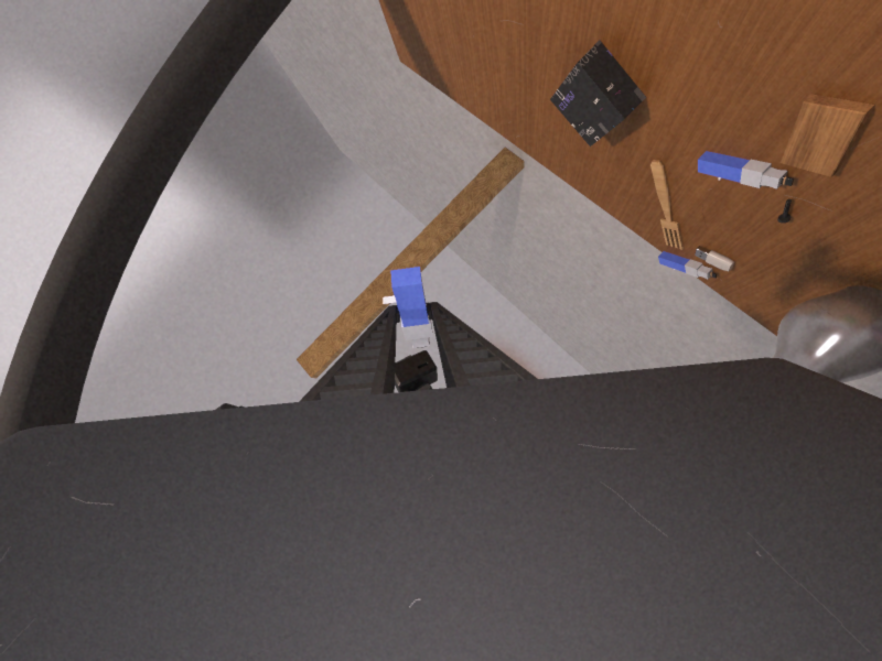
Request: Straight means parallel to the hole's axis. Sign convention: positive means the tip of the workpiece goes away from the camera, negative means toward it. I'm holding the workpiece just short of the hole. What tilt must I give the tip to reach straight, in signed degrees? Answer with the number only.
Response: -5
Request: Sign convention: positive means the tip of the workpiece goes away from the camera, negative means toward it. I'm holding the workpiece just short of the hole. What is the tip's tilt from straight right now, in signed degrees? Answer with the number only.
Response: 5
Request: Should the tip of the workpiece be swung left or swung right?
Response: It should be swung left.
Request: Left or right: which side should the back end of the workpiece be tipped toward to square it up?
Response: Right
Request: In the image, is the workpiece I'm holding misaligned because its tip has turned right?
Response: Yes
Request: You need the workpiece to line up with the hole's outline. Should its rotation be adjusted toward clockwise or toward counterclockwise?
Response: It should be adjusted toward counterclockwise.
